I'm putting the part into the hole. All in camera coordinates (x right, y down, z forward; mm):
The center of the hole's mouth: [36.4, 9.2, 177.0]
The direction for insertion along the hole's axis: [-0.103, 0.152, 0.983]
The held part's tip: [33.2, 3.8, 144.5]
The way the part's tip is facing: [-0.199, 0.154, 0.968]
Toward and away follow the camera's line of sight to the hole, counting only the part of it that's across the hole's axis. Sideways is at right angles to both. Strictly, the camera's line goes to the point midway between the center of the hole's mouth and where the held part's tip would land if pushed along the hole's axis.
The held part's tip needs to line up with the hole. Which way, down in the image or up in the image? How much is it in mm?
3 mm down

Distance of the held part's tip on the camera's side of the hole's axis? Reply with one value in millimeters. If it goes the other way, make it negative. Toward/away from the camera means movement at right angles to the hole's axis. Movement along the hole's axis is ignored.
6

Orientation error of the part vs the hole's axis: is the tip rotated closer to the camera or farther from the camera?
closer
